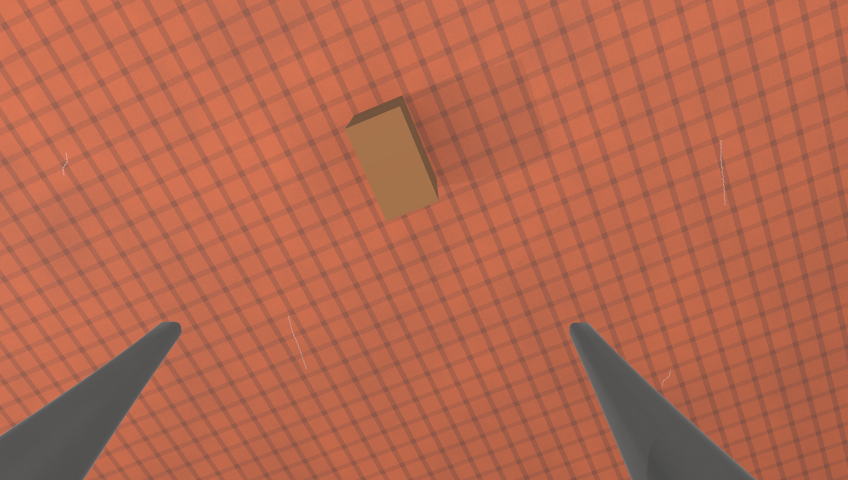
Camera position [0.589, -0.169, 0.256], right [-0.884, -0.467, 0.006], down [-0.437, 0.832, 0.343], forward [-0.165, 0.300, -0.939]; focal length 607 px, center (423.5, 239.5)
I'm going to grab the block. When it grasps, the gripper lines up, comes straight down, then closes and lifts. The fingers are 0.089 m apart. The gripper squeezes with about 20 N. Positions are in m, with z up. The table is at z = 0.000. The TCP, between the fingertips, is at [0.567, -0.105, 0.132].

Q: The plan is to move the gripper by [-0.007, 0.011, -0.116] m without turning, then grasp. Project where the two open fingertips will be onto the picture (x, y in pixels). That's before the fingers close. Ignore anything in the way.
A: [291, 222] and [505, 223]

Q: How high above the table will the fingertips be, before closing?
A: 0.015 m

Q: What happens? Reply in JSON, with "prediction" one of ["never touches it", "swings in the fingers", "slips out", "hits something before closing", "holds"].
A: {"prediction": "never touches it"}
